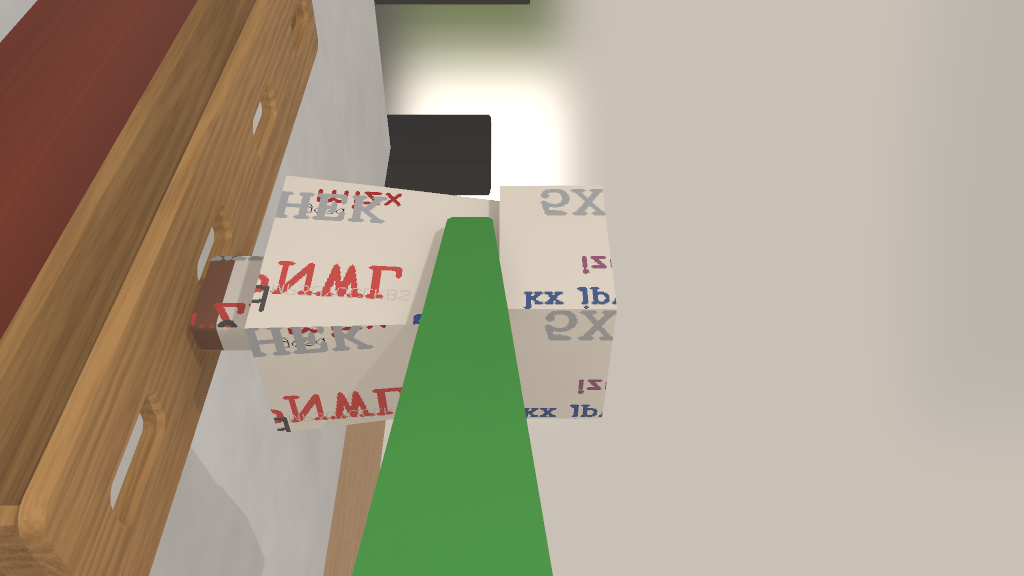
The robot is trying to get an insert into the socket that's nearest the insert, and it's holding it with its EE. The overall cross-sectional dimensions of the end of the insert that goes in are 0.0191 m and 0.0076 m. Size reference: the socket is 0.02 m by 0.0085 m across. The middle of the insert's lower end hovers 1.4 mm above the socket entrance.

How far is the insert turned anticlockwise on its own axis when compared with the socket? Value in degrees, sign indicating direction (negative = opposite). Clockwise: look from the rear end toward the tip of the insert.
3
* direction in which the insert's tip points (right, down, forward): [-1.00, 0.00, 0.00]

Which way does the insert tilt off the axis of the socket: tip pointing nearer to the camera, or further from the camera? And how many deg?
0 deg

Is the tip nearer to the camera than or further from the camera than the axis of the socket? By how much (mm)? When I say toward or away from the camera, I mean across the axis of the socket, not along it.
nearer, 9.9 mm

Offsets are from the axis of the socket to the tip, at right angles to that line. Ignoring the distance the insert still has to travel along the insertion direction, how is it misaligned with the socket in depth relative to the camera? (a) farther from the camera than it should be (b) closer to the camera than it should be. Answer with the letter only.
b
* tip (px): (206, 301)
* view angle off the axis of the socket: 72 deg
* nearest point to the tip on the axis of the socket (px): (222, 252)
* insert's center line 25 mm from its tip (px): (337, 301)
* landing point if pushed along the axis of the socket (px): (198, 301)
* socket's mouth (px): (215, 252)
